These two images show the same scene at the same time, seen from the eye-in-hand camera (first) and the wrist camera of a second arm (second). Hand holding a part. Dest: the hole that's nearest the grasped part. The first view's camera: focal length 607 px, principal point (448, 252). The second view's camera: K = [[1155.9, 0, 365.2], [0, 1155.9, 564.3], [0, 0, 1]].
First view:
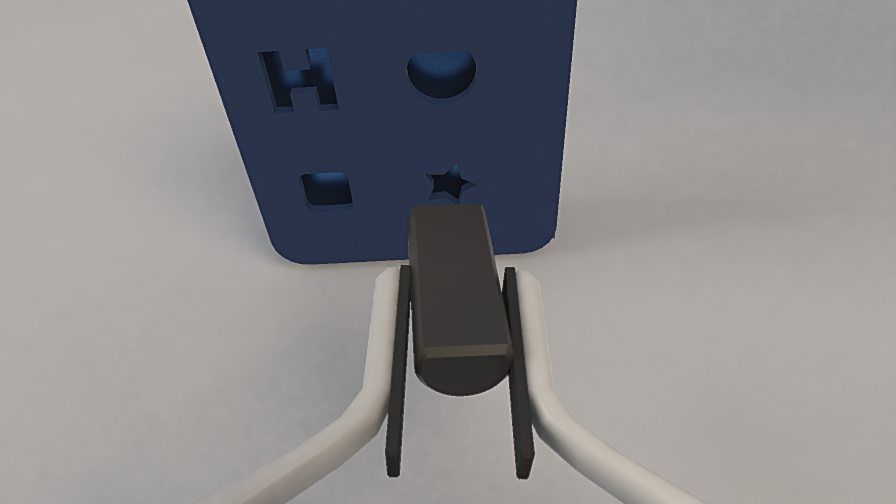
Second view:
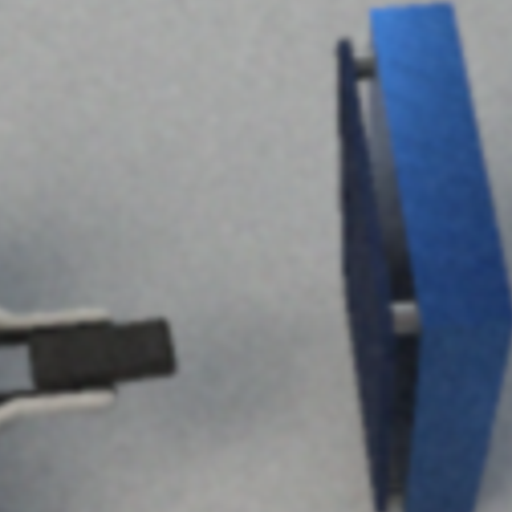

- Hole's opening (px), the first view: (441, 73)
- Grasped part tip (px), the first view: (446, 219)
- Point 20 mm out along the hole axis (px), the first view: (443, 133)
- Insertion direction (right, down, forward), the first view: [-0.02, -0.69, 0.73]
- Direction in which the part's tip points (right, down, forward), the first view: [-0.08, -0.66, 0.75]
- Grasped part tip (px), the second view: (173, 346)
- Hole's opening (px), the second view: (363, 315)
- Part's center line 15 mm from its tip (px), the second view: (94, 357)
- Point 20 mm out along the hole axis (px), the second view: (258, 326)
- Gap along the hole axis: 36.8 mm
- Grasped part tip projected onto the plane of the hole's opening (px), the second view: (363, 326)
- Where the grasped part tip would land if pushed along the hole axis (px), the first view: (443, 92)
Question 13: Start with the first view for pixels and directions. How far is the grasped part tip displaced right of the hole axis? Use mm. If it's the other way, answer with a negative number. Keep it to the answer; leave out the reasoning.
0.2
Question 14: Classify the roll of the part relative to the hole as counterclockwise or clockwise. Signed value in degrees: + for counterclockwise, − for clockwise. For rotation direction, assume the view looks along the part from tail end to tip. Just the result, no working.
-5
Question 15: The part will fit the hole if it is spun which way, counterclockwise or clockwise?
counterclockwise
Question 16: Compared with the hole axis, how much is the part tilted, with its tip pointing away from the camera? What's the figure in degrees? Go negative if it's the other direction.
2
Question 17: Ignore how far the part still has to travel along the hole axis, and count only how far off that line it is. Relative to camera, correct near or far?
Near
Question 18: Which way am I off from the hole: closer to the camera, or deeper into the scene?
Deeper into the scene.
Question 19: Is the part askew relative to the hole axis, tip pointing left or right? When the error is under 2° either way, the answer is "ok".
Left
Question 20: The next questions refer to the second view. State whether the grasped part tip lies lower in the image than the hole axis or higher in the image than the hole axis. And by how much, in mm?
2.1 mm lower
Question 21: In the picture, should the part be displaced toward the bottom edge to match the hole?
No
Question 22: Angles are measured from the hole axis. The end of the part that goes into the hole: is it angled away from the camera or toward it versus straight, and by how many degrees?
Away from the camera, 3°
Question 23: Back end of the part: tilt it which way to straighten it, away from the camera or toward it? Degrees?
Away from the camera, 3°
